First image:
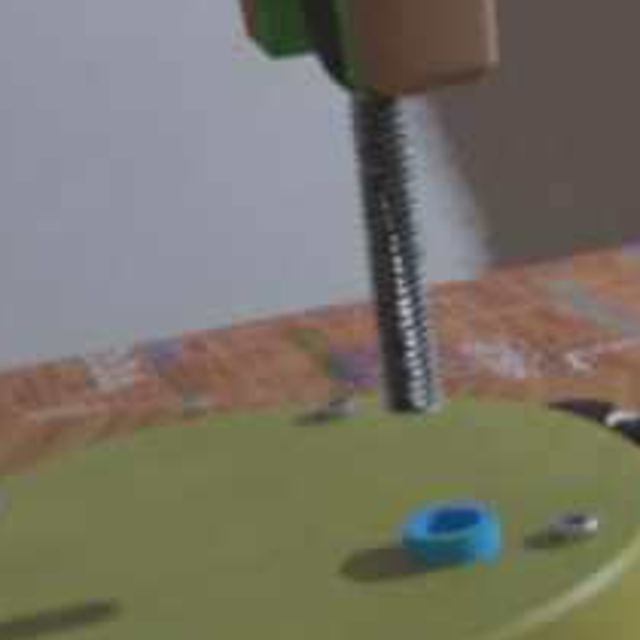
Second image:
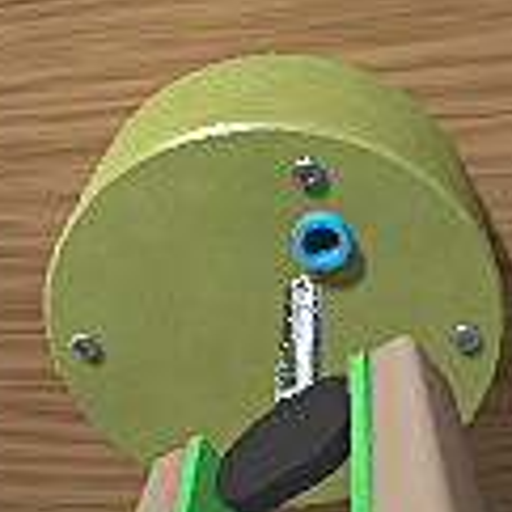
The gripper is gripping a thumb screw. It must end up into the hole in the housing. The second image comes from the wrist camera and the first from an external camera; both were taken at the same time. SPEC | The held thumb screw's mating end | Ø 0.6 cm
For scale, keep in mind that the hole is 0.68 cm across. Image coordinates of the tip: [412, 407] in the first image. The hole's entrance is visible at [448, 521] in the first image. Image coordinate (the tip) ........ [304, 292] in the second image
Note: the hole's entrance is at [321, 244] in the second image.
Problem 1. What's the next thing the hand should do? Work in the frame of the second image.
Tilt the thumb screw's rear end 2 deg away from the camera, pivoting on its tip. Move the thumb screw 2.4 mm right and 2.6 mm towards the camera. Then push it straight in.
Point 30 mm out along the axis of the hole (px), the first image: [404, 232]
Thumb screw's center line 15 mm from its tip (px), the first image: [396, 262]
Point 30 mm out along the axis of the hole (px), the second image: [318, 345]
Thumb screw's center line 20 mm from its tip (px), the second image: [299, 361]
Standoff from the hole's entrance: 11.5 mm
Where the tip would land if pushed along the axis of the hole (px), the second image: [306, 257]
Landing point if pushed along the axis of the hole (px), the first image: [429, 513]
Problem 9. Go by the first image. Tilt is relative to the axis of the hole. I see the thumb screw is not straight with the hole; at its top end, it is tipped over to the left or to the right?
It is tipped to the right.
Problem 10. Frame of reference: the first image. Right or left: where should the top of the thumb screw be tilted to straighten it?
left
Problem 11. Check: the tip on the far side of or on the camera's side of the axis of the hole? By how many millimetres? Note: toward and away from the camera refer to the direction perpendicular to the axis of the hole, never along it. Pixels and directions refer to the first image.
3.1 mm to the far side
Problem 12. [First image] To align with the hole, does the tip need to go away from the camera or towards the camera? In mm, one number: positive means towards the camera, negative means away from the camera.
+3.1
